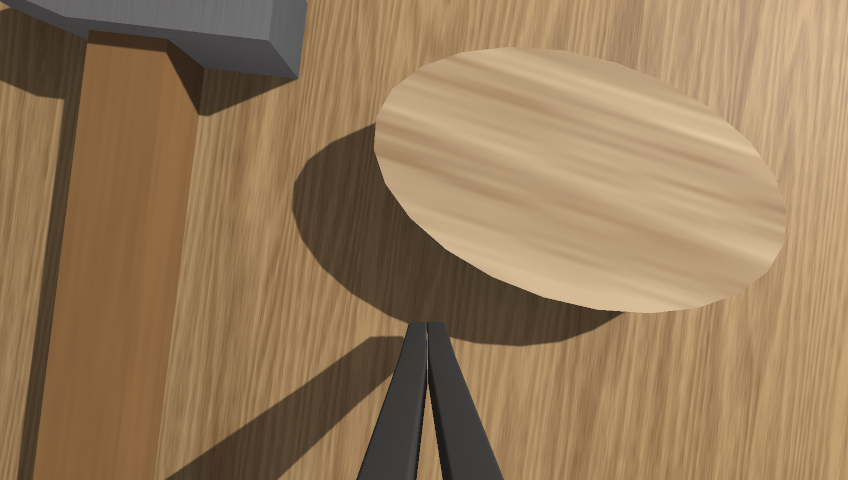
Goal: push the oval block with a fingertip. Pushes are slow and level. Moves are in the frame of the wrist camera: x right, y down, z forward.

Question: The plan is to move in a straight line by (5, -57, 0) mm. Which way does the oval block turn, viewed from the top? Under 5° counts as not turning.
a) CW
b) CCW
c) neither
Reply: a
